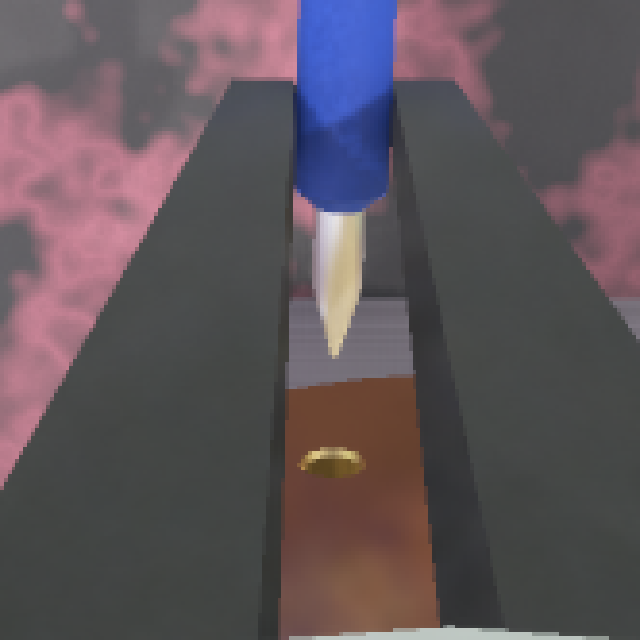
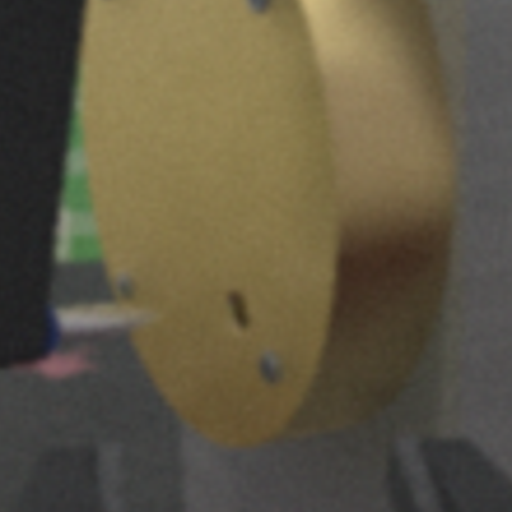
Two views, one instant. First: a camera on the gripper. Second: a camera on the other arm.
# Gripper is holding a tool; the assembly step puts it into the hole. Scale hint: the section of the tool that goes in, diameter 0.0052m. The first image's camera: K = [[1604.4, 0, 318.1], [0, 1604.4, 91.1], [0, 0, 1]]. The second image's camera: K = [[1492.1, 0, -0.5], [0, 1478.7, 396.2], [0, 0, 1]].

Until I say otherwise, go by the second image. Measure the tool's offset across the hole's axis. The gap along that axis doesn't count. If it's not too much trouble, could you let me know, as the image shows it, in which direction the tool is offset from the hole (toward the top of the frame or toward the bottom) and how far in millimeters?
Toward the top of the frame, 2 mm
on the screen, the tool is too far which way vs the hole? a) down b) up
b
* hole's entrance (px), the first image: [332, 463]
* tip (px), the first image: [334, 354]
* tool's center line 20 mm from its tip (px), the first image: [341, 170]
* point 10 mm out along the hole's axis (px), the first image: [333, 374]
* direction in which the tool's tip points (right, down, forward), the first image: [-0.03, 0.97, 0.26]
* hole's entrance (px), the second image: [237, 312]
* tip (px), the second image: [159, 316]
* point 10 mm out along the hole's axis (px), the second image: [177, 323]
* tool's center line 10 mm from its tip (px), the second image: [95, 323]
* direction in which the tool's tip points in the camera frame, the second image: [0.96, -0.12, 0.25]
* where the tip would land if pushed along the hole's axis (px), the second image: [236, 302]
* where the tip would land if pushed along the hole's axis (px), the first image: [334, 469]
